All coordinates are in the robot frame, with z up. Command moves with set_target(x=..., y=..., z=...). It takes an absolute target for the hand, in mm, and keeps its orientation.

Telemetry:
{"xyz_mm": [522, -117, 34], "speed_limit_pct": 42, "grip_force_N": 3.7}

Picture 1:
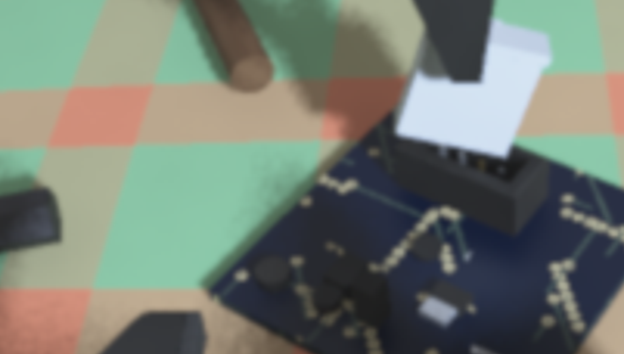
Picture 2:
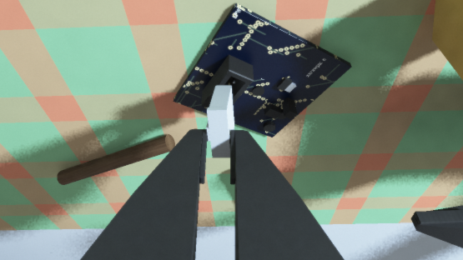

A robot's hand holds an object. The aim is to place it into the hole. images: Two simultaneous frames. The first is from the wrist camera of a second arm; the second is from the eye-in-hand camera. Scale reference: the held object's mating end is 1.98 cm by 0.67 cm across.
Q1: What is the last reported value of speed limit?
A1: 42%

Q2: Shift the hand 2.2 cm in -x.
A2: set_target(x=500, y=-117, z=34)
